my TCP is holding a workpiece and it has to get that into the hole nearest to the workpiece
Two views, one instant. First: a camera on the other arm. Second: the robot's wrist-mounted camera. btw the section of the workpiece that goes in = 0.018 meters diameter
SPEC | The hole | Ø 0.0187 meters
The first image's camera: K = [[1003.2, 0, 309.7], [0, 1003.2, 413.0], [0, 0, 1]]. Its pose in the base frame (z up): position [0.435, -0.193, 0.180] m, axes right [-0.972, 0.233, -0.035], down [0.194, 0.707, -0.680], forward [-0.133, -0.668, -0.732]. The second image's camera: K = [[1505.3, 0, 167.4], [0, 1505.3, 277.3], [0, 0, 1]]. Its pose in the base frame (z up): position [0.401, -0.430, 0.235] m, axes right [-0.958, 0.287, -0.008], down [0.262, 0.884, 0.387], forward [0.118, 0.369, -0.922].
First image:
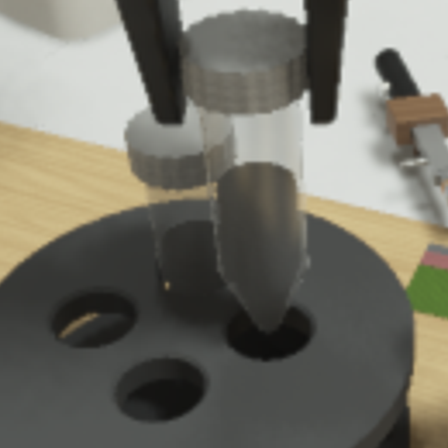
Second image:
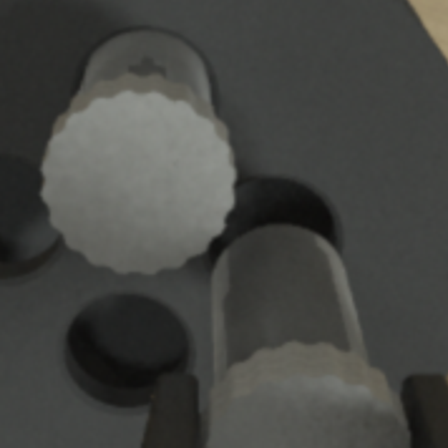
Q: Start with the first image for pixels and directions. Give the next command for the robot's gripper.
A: It's lined up and straight, so slide it straight in.
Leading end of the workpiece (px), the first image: (268, 324)
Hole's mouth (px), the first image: (269, 327)
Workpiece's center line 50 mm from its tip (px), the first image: (250, 114)
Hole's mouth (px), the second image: (271, 241)
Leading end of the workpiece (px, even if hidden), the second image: (272, 243)
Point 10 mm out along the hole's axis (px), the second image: (275, 268)
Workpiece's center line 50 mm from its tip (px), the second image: (297, 408)
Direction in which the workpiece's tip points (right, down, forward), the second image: [0.01, -0.39, 0.92]
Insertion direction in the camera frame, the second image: [0.01, -0.39, 0.92]
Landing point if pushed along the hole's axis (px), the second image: (271, 241)
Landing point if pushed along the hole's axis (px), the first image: (269, 327)
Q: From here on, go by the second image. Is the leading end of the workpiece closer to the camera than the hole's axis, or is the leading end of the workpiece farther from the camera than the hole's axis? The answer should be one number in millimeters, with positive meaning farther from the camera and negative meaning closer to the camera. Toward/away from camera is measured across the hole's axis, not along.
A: 0
